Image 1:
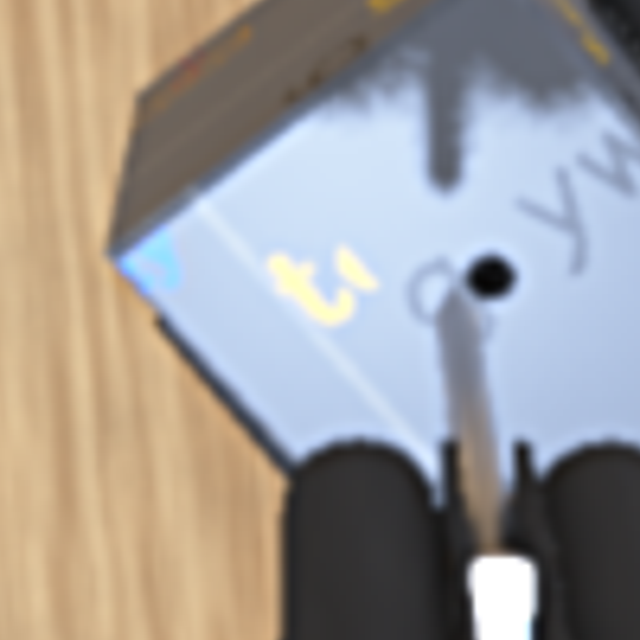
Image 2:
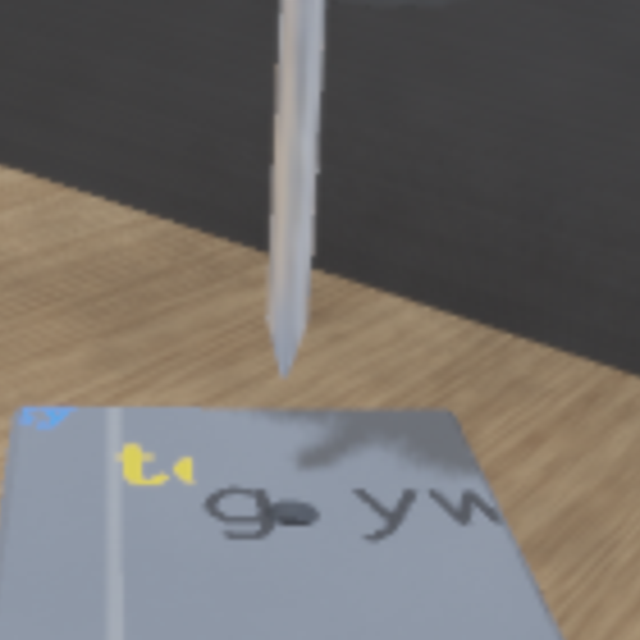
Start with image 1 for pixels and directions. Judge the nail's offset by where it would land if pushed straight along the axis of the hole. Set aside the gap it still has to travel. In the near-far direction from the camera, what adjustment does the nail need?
Move it farther from the camera.

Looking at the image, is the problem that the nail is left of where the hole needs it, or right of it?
It's left of it.

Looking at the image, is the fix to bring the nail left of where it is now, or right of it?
The fix is to bring it right.

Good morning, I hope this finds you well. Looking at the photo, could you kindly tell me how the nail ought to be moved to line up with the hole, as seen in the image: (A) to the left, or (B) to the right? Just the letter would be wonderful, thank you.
B
